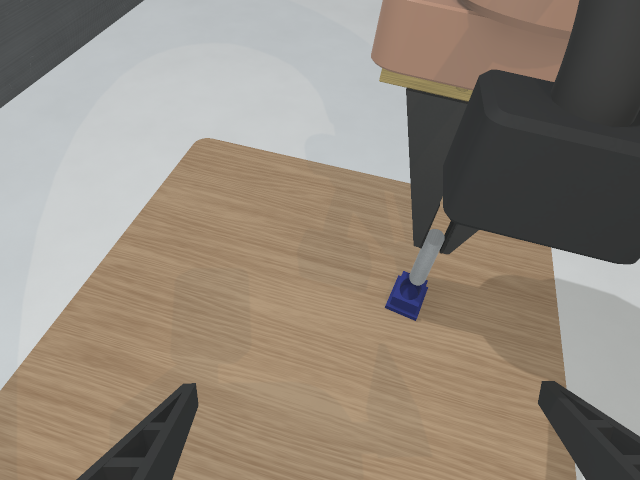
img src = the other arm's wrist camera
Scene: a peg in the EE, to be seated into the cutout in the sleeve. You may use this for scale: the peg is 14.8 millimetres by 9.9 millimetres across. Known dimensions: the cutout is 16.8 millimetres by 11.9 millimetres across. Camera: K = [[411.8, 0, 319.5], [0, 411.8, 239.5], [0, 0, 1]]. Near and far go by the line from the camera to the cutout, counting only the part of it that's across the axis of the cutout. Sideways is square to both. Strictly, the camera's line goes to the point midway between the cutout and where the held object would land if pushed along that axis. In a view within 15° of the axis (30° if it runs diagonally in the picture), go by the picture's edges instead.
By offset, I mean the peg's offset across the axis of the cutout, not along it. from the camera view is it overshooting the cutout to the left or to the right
to the right
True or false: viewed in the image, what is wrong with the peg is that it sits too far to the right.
True
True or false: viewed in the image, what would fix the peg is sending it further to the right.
False
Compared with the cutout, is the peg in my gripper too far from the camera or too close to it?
It's too far from the camera.
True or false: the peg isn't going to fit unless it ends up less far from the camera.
True
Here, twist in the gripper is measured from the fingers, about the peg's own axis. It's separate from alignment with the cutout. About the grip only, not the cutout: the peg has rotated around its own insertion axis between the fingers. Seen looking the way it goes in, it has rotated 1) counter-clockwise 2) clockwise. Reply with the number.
2
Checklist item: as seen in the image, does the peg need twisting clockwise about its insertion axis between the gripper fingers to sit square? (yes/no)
No
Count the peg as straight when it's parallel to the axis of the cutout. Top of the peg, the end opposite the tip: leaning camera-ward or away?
Away
